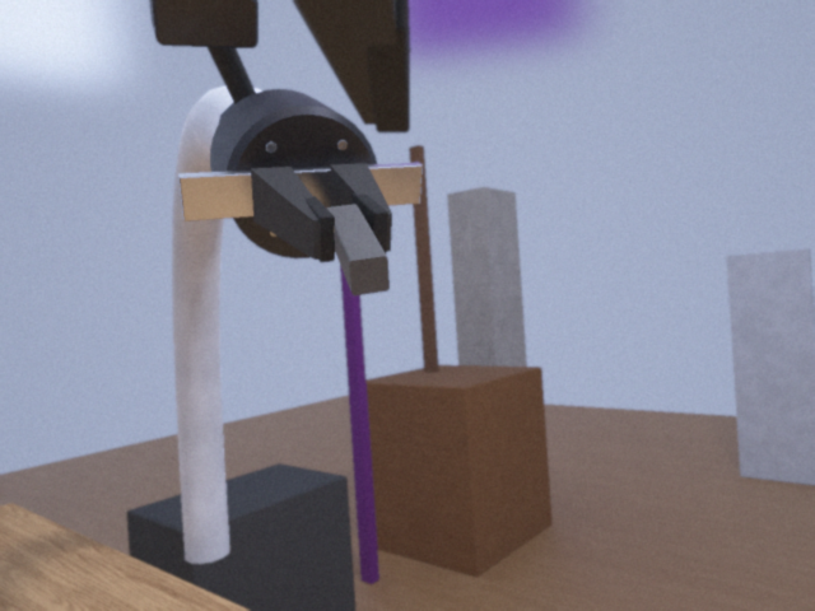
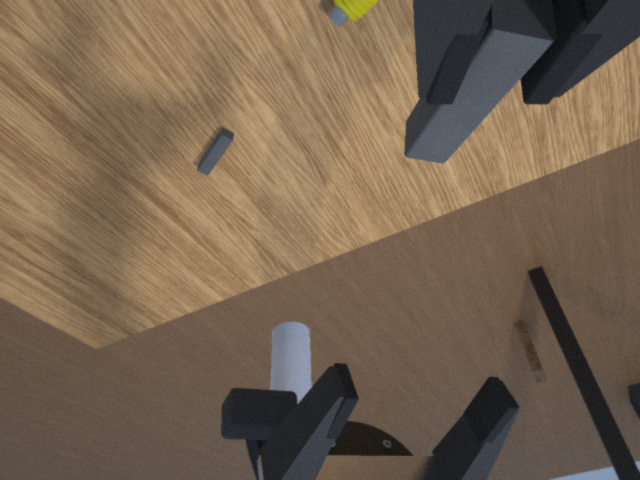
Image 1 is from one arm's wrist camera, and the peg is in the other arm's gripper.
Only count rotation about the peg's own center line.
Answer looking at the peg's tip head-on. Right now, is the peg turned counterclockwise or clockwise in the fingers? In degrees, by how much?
counterclockwise, 6°
